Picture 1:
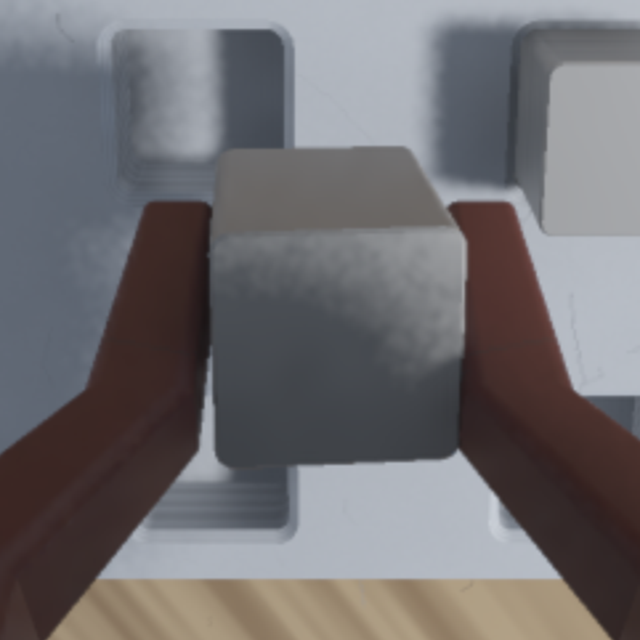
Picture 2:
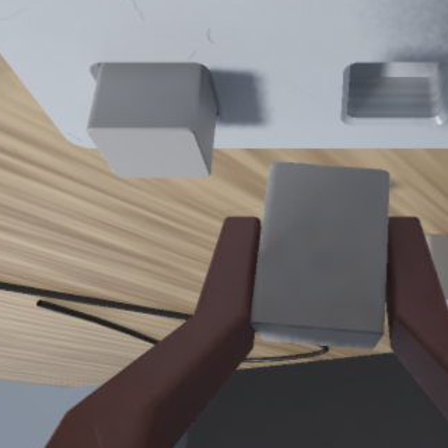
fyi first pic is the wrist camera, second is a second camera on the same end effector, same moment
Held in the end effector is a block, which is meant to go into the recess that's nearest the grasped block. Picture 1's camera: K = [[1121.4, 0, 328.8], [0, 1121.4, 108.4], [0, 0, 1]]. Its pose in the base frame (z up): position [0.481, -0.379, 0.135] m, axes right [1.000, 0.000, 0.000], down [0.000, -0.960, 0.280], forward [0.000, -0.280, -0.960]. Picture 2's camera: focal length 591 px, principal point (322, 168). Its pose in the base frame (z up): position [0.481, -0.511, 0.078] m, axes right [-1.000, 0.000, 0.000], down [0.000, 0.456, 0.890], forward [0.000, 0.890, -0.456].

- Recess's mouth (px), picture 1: (197, 115)
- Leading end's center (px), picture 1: (316, 242)
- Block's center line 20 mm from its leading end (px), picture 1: (334, 326)
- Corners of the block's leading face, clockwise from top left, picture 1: (215, 148), (415, 144), (413, 330), (220, 337)
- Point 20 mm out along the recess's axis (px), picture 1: (174, 175)
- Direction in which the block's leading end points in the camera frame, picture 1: [-0.08, -0.21, 0.97]
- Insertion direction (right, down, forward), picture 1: [0.00, -0.28, 0.96]
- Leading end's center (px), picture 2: (329, 186)
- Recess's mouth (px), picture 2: (398, 96)
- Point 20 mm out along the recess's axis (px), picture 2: (405, 190)
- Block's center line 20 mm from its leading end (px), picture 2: (319, 307)
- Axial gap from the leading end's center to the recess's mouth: 22.1 mm
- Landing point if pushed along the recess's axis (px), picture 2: (328, 78)
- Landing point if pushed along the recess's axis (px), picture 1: (318, 165)
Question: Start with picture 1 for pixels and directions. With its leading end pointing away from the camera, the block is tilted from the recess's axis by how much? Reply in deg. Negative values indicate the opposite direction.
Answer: 5
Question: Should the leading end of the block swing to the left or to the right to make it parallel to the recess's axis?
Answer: Right
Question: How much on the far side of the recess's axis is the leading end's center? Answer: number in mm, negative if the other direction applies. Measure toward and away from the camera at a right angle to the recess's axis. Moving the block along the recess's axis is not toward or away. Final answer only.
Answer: 3.1
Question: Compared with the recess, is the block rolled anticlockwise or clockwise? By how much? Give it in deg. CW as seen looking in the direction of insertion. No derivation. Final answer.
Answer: 0°
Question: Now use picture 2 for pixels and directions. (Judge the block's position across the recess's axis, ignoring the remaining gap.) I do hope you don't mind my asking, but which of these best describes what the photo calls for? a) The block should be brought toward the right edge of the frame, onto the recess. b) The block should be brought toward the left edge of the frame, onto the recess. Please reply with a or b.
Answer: a
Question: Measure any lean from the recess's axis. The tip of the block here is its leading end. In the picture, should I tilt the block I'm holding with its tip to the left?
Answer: Yes
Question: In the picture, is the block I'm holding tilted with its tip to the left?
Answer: No
